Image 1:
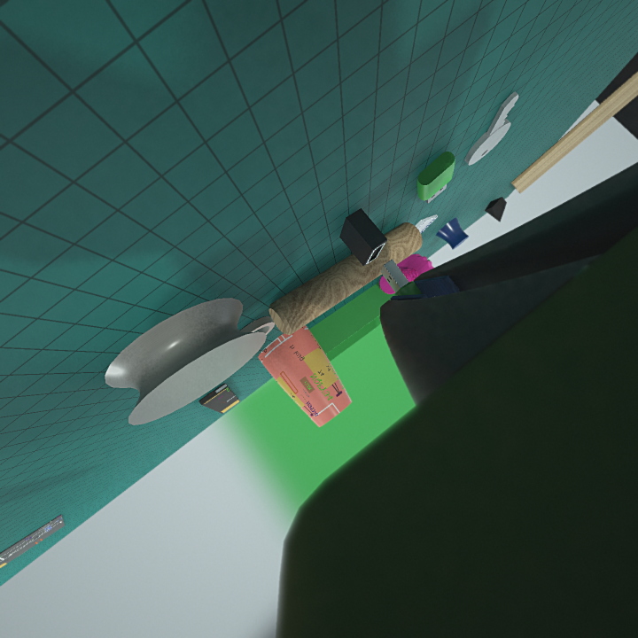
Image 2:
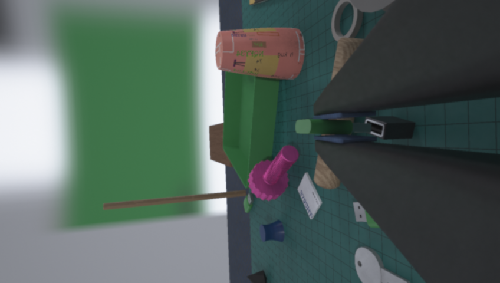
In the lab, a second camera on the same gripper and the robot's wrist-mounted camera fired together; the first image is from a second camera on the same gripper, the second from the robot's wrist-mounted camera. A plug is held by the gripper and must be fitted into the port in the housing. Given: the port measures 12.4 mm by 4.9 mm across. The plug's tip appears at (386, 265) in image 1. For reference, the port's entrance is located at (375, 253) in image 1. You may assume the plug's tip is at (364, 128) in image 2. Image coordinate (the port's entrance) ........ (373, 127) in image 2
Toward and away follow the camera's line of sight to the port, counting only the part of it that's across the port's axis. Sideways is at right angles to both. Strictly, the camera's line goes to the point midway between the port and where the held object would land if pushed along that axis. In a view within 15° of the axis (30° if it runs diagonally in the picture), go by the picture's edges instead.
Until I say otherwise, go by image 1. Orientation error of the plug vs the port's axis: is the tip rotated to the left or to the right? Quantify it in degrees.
right, 4°

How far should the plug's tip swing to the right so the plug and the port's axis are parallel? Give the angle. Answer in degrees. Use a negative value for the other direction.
-4

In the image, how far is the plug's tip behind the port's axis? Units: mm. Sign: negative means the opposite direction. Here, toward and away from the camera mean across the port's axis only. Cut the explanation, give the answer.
-1.1

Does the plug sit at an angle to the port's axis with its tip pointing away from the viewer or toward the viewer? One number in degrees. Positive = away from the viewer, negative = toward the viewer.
-2

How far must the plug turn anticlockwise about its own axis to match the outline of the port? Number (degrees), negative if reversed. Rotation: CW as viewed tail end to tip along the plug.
-15

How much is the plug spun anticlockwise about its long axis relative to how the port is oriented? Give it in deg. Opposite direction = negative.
15
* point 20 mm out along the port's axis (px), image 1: (405, 289)
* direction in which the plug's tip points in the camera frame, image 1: [-0.56, -0.82, 0.11]
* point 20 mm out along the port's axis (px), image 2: (340, 128)
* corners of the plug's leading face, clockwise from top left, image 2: (357, 123), (371, 123), (371, 132), (356, 132)
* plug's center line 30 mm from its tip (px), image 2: (309, 126)
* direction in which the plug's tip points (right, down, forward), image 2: [0.97, 0.01, 0.24]
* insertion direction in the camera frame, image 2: [0.95, -0.04, 0.30]
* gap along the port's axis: 7.0 mm
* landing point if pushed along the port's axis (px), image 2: (375, 127)
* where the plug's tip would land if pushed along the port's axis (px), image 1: (375, 252)
